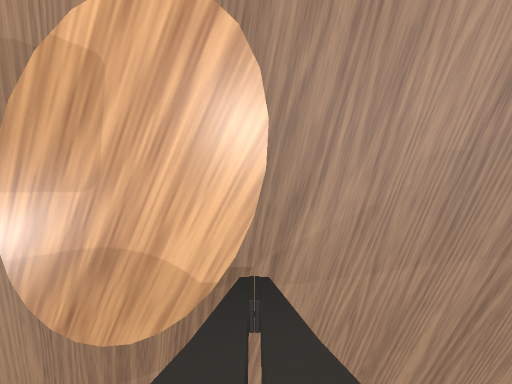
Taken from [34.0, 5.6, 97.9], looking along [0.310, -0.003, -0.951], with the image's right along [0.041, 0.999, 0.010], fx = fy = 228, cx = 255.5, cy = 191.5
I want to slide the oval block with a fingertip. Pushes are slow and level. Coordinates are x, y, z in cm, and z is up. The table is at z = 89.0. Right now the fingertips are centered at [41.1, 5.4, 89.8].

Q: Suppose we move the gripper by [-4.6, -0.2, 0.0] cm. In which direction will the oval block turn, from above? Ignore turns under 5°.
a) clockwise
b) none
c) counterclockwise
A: c

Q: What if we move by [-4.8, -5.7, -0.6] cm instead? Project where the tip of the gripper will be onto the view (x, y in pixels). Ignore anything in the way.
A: [105, 186]

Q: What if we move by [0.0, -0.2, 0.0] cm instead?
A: [249, 290]

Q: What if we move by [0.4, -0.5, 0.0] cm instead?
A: [243, 297]
